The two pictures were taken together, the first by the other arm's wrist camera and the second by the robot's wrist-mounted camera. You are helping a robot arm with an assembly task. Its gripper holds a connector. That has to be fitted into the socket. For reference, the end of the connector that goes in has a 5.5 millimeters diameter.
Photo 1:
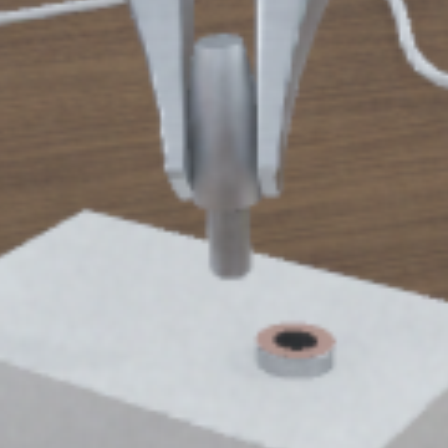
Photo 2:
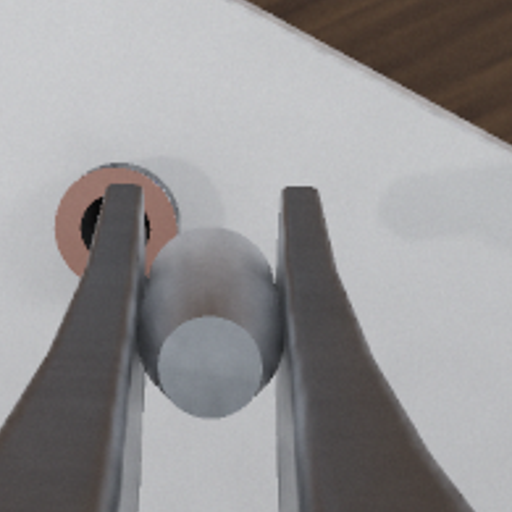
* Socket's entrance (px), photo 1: [295, 340]
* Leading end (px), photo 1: [231, 274]
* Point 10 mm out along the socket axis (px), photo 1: [298, 271]
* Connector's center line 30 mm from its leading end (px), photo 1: [219, 55]
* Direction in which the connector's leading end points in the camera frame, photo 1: [0.10, 0.90, 0.42]
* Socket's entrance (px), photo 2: [115, 228]
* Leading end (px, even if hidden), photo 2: [211, 260]
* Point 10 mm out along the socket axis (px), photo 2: [98, 250]
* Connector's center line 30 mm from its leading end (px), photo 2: [210, 359]
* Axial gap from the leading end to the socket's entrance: 8.9 mm
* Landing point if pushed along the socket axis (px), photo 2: [218, 239]
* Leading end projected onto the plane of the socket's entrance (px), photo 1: [230, 335]
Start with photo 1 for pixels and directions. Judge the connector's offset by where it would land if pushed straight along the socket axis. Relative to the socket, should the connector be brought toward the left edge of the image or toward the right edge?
It should be brought toward the right edge.
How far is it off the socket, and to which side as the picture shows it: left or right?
8.6 mm to the left
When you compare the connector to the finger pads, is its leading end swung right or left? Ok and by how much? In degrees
0 degrees
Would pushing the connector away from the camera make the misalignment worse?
Yes
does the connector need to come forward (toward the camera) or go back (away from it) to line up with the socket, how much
forward, 0.9 mm
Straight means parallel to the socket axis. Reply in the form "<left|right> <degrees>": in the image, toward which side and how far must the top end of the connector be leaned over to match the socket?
right 4
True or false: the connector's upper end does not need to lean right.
false
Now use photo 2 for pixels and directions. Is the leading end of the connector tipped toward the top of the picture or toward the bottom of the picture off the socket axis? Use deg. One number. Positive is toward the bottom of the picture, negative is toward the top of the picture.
0
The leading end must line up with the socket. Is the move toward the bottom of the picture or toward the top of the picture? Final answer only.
Up
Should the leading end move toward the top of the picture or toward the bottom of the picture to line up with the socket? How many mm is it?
Up, 0.7 mm
